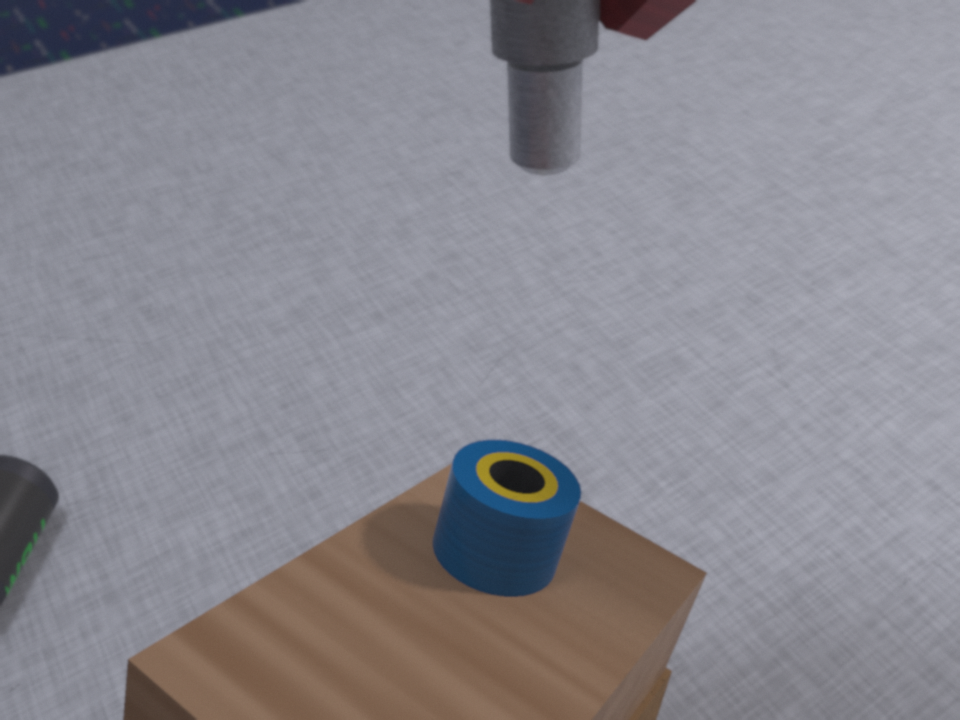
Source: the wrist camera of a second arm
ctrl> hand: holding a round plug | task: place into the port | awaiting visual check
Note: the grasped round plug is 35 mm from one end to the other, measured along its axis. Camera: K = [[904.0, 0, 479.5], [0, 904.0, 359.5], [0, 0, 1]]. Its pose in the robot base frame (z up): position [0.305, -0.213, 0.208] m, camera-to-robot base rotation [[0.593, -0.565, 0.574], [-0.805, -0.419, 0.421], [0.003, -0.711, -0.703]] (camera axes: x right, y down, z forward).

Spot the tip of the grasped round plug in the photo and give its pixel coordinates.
x=545, y=165
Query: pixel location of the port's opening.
x=517, y=476
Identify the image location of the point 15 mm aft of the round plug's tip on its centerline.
x=544, y=39
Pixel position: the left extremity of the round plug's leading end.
x=520, y=164
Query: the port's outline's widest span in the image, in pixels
58 px
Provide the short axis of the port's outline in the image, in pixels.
31 px
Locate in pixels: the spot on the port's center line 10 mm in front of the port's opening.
x=533, y=421
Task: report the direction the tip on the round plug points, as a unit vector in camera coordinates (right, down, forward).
[0.05, 0.82, 0.57]
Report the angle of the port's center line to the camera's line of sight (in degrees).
58°
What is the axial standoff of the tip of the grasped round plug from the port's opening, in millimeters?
49.4 mm
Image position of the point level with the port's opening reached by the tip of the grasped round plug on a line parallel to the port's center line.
x=458, y=492
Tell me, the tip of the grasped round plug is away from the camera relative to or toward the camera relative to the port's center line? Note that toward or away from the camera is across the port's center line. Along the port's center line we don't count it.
toward
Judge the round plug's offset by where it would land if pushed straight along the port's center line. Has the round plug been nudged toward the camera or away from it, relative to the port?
Toward it
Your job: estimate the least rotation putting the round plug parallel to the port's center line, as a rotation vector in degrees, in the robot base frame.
[7, 16, -3]
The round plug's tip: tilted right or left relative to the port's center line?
right
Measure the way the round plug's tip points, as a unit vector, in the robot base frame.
[-0.11, -0.14, -0.98]
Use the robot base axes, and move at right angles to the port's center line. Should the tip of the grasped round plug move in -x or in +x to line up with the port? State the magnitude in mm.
+x, 10.2 mm
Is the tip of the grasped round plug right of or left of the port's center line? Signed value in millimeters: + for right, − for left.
-7.8
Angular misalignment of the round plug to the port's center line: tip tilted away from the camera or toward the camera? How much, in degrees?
away, 11°
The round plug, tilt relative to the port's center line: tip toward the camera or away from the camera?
away
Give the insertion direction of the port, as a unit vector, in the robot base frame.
[-0.38, 0.00, -0.93]
